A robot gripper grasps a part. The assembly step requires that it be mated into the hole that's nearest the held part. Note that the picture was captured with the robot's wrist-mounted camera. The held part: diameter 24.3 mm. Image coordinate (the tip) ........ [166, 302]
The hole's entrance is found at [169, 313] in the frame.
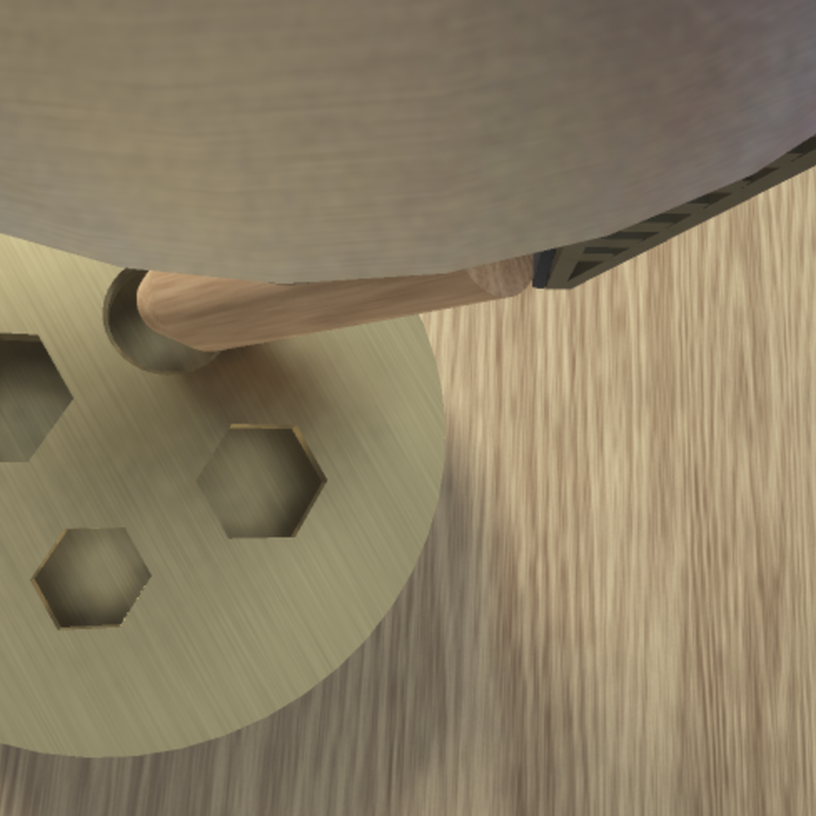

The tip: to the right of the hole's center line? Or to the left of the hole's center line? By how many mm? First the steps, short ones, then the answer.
Tip at [166, 302], hole at [169, 313]
Gap along the axis ≈ 4.8 mm
Pushed straight in, it lands at [166, 308]
Its miss has a component of 3.9 px to the left
Scale that way ≈ 4.79 px/mm
Offset = 3.9 / 4.79 = 0.8 mm
So: Left, 0.8 mm

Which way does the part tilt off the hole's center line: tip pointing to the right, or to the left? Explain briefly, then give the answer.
Tip at [166, 302]
20 mm back along its center line: [222, 288]
If it were straight, that would be at [167, 275]
The difference has a component of 55.5 px to the right
At about 5.32 px/mm, that's 55.5 / 5.32 = 10.4 mm
Its top leans asin(10.4 / 20) = 31° that way, so its tip points to the left
So: Left

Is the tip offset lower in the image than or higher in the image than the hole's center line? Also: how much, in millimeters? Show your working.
Tip at [166, 302], hole at [169, 313]
Gap along the axis ≈ 4.8 mm
Pushed straight in, it lands at [166, 308]
Its miss has a component of 4.8 px toward the top of the picture
Scale that way ≈ 4.39 px/mm
Offset = 4.8 / 4.39 = 1.1 mm
So: Higher, 1.1 mm
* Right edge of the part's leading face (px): [194, 308]
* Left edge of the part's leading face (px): [136, 296]
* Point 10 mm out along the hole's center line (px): [170, 301]
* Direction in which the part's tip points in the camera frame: [-0.77, 0.11, 0.63]
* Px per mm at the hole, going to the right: 4.8
